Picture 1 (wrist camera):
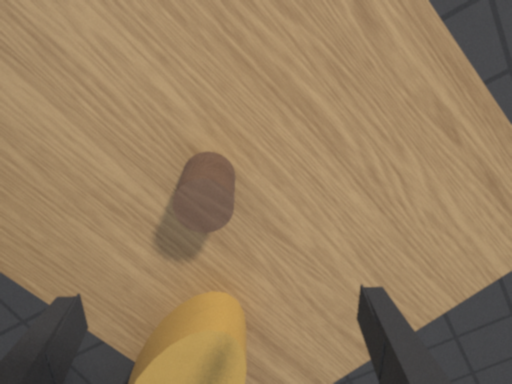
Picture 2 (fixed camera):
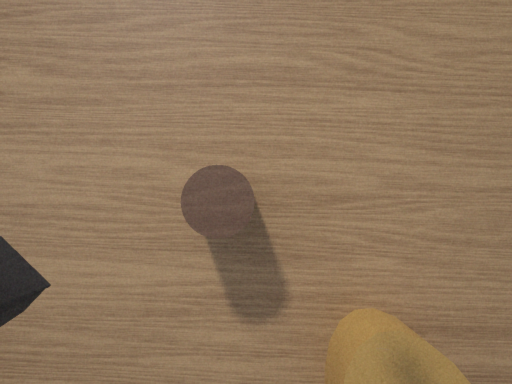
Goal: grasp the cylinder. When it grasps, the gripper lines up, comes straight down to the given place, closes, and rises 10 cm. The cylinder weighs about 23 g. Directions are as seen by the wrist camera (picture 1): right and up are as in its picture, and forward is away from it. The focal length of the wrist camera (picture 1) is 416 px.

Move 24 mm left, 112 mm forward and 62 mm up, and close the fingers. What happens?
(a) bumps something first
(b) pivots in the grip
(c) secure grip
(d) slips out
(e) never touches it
d

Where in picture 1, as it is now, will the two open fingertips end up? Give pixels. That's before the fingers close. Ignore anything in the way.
[121, 155] and [274, 151]

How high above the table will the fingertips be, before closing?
12 mm
